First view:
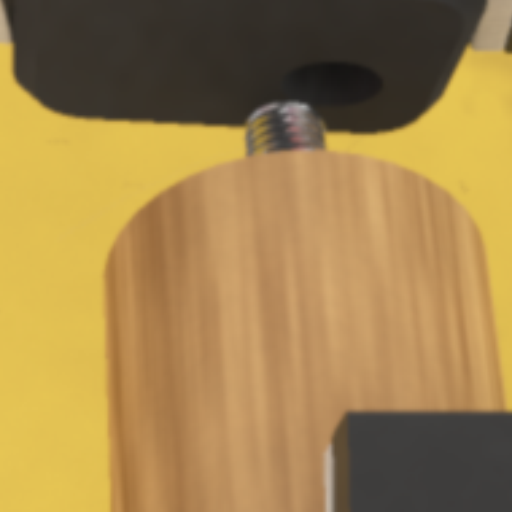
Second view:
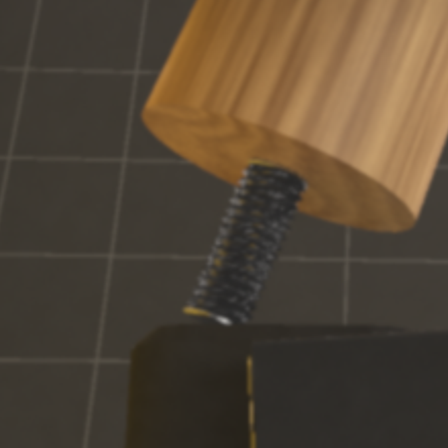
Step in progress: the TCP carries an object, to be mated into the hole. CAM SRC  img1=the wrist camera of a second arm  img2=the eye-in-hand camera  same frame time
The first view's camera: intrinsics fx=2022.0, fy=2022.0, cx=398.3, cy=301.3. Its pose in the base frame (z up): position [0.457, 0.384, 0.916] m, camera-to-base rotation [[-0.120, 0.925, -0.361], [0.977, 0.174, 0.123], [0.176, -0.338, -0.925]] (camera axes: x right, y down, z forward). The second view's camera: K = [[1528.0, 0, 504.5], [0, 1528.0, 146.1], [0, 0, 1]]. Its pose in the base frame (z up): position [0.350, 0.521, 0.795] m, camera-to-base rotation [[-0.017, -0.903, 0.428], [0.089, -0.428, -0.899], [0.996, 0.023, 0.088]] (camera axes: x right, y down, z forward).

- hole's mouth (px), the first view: (331, 84)
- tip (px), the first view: (284, 128)
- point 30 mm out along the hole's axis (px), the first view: (340, 491)
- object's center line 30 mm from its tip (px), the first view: (311, 465)
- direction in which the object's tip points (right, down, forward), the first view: [-0.09, -0.77, 0.63]
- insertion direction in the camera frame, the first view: [-0.03, -0.94, 0.34]
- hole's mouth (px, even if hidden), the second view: (255, 339)
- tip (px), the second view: (214, 324)
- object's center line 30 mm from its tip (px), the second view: (340, 25)
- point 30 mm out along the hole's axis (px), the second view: (269, 11)
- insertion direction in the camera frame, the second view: [0.00, 0.96, -0.29]
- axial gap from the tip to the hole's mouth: 1.8 mm
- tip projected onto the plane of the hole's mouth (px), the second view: (213, 344)
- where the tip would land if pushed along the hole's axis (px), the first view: (283, 105)
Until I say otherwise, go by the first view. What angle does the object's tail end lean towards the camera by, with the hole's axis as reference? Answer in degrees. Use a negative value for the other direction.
20
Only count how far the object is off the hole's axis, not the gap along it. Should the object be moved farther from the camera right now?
No
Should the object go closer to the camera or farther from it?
Closer
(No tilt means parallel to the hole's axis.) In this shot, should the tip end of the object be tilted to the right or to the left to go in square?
It should be tilted to the right.
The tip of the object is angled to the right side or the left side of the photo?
It is angled to the left side.
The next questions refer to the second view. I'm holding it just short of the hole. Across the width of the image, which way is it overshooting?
To the left.
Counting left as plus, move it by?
-3.6 mm
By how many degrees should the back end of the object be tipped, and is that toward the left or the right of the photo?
20°, toward the left.
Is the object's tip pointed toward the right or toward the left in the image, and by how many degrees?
Toward the left, 20°
